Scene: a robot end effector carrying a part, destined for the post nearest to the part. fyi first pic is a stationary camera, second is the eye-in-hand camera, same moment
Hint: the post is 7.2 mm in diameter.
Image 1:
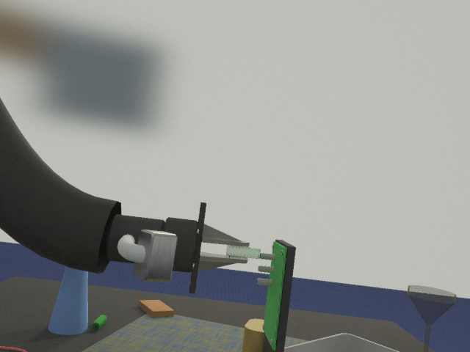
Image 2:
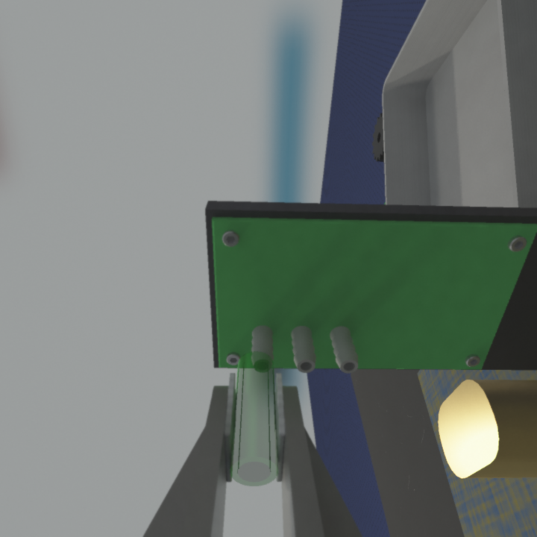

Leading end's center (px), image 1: (259, 253)
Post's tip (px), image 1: (260, 255)
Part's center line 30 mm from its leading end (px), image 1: (231, 250)
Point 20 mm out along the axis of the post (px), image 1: (241, 253)
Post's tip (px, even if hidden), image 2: (262, 366)
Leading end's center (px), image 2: (255, 364)
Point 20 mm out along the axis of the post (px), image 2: (262, 419)
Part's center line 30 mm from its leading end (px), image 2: (254, 452)
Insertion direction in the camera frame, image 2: [-0.02, -0.50, 0.87]
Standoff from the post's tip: 1.1 mm
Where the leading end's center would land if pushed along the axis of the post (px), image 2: (255, 361)
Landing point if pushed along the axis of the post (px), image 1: (260, 254)
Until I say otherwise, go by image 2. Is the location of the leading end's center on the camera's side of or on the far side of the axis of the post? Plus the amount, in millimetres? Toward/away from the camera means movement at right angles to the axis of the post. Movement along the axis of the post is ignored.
Camera's side, 1.7 mm
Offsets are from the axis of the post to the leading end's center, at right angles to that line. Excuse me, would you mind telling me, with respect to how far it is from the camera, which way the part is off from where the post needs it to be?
Too near the camera
